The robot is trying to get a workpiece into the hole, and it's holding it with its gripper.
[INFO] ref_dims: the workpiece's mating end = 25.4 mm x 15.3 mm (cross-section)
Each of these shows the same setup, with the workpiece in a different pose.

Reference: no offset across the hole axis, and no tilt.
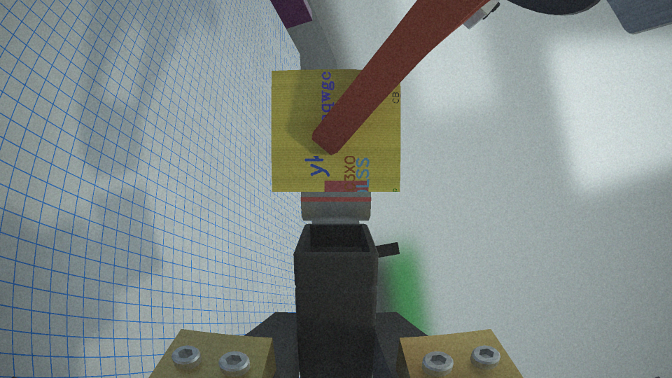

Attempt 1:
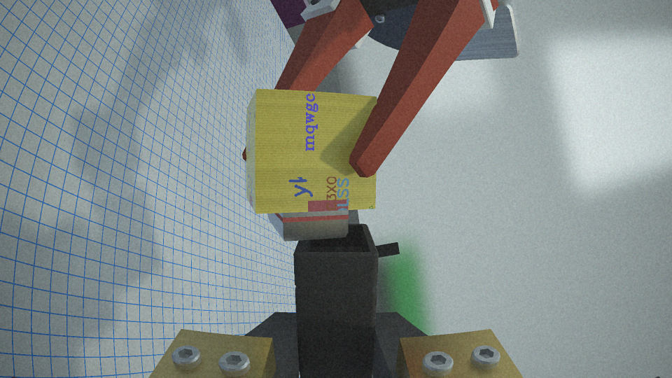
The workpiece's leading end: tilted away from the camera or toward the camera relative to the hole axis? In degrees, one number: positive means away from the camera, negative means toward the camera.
-2.1

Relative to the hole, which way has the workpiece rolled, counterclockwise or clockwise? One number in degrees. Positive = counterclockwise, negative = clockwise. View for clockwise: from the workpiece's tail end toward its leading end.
+19.3

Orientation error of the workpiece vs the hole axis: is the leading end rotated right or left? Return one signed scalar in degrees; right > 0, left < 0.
-0.7

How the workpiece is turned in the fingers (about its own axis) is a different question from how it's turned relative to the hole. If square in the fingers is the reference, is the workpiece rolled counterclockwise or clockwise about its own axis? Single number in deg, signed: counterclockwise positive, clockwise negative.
-30.6
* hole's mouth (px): [335, 236]
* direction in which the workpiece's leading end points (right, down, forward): [-0.01, 1.00, 0.10]

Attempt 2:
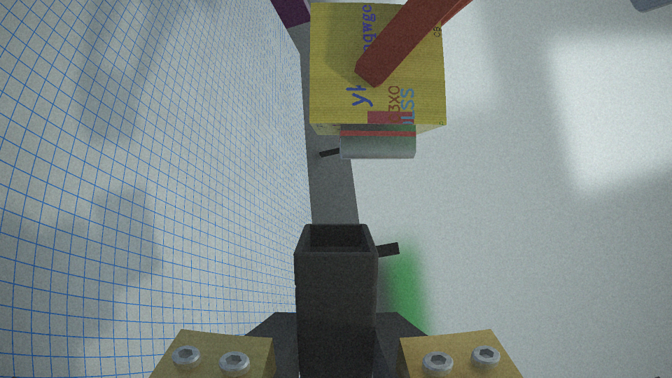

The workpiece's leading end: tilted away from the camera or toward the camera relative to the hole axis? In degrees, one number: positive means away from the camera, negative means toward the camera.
-2.9

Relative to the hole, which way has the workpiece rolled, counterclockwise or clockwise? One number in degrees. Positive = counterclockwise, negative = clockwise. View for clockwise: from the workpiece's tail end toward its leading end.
0.0

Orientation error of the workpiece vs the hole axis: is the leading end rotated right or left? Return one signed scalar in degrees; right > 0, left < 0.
+0.4

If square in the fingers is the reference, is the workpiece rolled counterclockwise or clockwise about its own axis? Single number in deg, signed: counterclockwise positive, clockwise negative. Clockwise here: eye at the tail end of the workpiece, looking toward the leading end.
0.0
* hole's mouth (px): [335, 236]
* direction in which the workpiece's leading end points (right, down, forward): [0.00, 1.00, 0.08]
